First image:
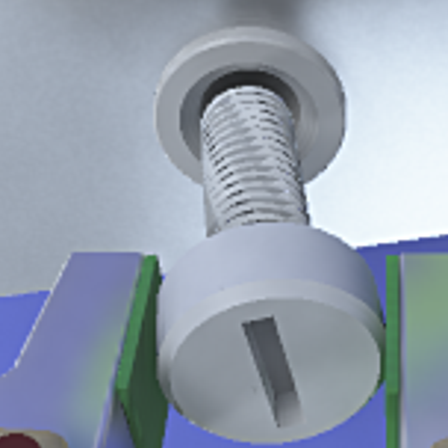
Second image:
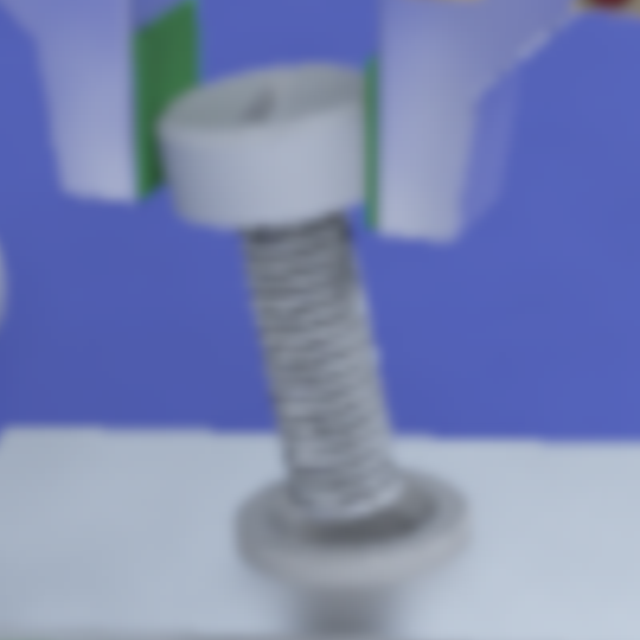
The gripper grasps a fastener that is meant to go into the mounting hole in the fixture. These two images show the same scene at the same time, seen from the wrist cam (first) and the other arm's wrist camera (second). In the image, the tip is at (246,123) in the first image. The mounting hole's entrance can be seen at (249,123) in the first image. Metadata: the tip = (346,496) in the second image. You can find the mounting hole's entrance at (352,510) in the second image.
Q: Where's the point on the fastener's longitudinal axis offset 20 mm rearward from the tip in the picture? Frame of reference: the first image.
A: (260,246)

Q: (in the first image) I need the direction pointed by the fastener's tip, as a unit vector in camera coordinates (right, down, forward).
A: [-0.17, -0.62, 0.76]

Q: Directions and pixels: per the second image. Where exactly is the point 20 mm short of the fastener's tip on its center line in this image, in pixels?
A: (304,280)

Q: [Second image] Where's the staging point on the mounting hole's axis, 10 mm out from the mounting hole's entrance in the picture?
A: (345,405)

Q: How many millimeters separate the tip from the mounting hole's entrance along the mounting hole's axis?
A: 1.9 mm

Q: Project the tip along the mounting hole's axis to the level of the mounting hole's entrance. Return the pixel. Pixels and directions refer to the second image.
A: (347,516)

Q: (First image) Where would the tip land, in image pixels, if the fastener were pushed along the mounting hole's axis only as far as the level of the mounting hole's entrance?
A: (247,113)

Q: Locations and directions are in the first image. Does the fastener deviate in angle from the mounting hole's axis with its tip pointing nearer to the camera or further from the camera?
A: further

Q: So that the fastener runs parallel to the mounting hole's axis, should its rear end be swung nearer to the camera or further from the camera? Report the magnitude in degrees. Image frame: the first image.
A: 2° further

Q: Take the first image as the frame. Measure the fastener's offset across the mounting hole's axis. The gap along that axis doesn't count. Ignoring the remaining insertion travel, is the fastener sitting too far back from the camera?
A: No.

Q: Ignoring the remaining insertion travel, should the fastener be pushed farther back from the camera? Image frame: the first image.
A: Yes.
